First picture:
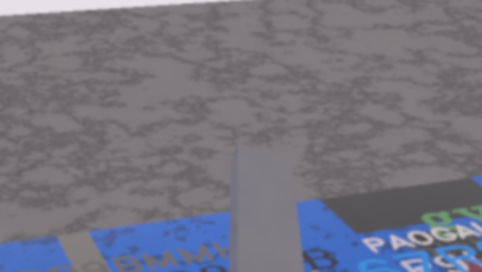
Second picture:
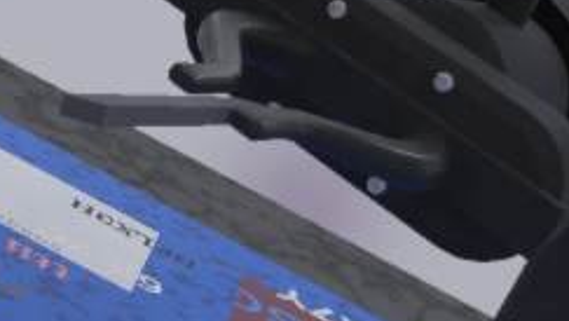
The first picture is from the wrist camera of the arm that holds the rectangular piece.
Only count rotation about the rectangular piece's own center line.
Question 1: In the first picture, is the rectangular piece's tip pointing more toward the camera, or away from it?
away

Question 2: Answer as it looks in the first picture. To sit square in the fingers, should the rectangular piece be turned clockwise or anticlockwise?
anticlockwise
